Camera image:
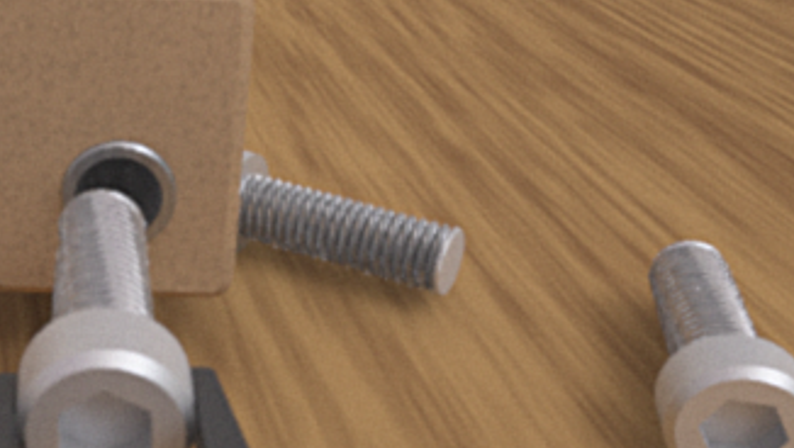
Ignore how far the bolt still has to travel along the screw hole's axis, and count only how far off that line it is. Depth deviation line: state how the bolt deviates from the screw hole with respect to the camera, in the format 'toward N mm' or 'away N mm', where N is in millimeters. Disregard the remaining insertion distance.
away 0.6 mm
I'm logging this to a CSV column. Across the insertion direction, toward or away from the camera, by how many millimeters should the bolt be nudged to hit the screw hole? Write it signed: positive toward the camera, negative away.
0.6
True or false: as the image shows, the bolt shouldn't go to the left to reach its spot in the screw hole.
True
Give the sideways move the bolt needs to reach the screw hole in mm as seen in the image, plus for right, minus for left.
+2.4 mm
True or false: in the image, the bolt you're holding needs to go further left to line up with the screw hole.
False
